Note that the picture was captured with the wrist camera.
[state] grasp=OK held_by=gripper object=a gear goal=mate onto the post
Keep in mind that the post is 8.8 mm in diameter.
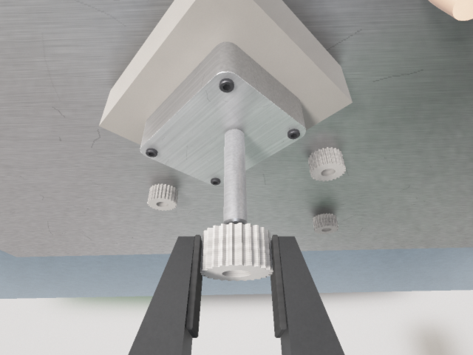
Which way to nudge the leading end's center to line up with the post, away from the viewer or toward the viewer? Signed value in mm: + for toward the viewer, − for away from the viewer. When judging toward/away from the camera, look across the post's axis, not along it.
4
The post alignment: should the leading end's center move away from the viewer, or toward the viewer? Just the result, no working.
Toward
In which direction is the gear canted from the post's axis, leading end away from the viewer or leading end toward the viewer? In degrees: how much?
1° toward
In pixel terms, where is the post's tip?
(235, 225)
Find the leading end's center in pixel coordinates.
(236, 235)
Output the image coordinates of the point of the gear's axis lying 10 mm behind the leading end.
(236, 262)
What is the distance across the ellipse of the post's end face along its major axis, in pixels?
19
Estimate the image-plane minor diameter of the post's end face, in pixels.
8
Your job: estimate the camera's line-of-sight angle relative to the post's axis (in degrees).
67
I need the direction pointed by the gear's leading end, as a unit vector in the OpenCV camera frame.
[0.00, -0.86, 0.51]
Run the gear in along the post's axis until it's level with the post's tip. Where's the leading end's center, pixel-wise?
(236, 229)
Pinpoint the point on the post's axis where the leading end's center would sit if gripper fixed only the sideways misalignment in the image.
(235, 231)
